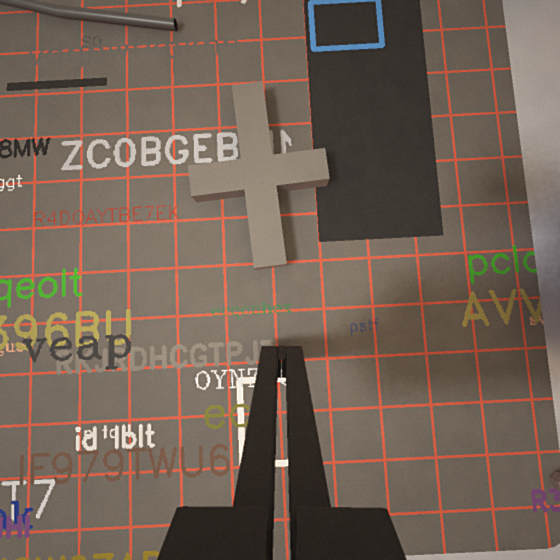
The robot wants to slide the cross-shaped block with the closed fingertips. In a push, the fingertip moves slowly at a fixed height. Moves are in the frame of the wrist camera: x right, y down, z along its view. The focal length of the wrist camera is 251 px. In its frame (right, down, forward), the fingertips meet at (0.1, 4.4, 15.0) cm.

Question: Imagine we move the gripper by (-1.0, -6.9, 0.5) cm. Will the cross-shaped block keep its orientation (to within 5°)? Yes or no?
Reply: Yes

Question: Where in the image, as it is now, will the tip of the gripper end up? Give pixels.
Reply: (266, 239)

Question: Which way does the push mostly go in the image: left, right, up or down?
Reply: up

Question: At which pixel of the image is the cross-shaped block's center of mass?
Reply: (259, 176)

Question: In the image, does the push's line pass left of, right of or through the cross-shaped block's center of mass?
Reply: Through it

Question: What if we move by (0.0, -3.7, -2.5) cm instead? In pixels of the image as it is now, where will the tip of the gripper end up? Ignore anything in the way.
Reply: (282, 294)
